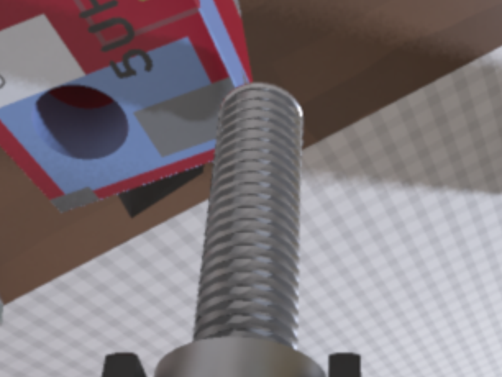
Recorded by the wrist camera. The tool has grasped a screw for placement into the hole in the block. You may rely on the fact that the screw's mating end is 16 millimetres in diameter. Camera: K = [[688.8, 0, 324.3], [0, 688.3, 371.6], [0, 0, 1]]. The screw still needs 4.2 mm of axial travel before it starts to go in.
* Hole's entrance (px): (81, 124)
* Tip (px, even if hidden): (261, 116)
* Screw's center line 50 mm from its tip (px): (245, 339)
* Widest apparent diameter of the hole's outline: 98 px
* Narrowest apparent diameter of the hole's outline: 73 px
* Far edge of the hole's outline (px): (89, 159)
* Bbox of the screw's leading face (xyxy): [222, 82, 300, 147]
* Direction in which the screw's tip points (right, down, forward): [0.00, -0.86, 0.52]
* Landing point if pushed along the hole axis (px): (258, 101)
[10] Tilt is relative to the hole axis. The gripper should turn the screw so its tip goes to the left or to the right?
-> So the tip goes to the left.
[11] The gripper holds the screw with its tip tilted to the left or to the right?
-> The tip is tilted to the right.
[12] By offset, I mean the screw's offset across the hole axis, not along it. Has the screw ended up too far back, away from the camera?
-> No
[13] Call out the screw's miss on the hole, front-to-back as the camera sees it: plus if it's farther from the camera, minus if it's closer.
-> -4.6 mm
